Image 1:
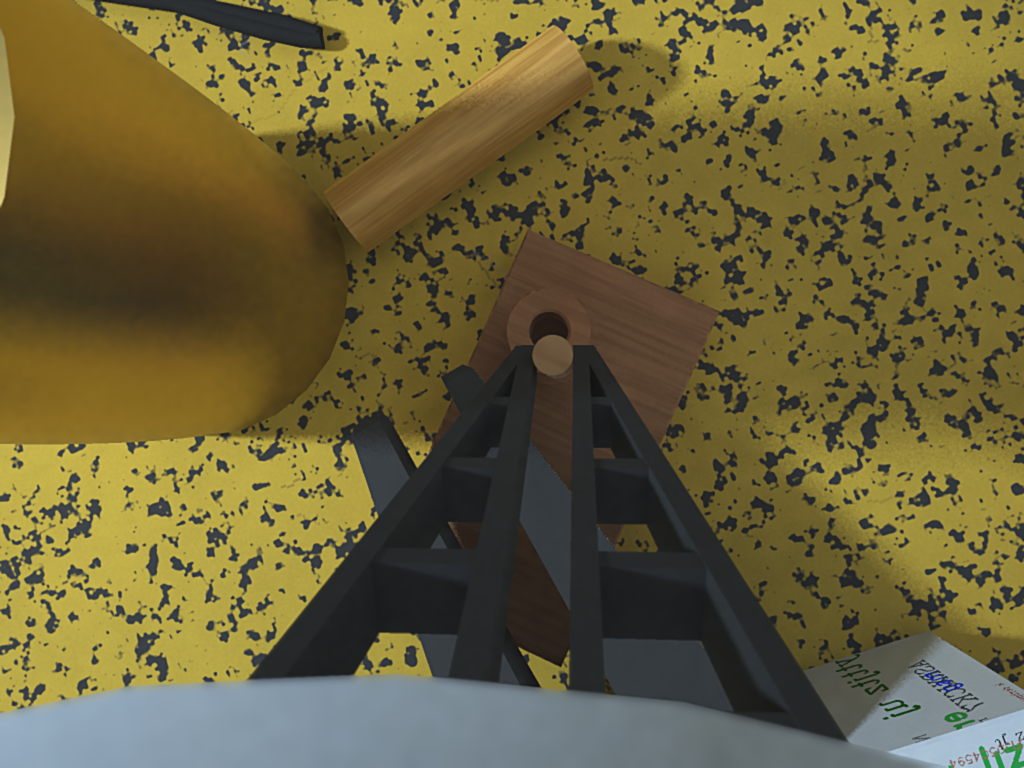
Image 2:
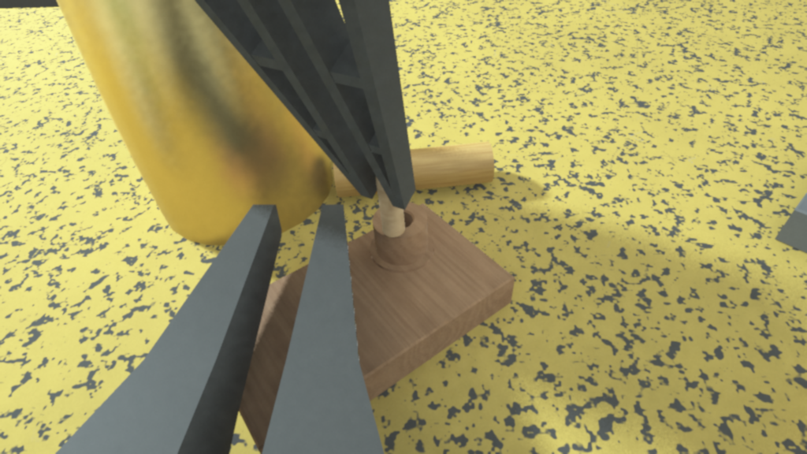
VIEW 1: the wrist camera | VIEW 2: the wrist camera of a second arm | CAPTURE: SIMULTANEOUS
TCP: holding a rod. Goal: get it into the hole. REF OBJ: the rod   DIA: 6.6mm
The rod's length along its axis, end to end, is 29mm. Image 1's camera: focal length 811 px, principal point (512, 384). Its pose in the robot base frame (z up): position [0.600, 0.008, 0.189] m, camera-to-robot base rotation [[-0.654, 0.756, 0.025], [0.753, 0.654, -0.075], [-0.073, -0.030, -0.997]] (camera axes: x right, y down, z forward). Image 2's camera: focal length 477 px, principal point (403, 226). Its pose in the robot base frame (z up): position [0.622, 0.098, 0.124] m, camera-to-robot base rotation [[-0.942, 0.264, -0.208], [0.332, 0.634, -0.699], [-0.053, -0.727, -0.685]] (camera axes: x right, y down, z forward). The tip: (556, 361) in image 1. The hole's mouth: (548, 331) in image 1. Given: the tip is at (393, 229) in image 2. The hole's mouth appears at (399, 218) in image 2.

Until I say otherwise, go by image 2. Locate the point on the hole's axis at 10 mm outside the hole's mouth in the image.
(397, 193)
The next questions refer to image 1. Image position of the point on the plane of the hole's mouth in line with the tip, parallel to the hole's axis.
(557, 362)
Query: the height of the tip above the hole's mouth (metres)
0.002 m
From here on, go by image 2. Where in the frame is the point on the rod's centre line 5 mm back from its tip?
(392, 216)
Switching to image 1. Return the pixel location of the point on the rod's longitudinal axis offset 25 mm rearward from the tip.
(553, 356)
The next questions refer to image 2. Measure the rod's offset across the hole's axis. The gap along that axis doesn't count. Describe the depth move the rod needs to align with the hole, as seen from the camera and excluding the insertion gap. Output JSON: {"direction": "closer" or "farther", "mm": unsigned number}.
{"direction": "farther", "mm": 6}
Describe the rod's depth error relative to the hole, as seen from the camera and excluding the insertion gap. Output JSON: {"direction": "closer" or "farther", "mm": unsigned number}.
{"direction": "closer", "mm": 6}
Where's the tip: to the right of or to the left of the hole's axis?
left
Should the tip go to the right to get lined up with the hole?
yes
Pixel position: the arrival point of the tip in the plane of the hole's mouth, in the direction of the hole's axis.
(394, 233)
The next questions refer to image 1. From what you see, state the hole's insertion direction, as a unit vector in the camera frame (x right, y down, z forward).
[0.07, 0.03, 1.00]
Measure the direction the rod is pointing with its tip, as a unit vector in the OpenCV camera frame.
[0.08, 0.01, 1.00]
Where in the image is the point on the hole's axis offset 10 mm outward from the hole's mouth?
(547, 325)
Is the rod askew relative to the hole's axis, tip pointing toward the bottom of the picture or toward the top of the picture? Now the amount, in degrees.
up, 1.2°
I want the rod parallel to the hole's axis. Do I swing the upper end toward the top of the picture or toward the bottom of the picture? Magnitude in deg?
up, 1.2°
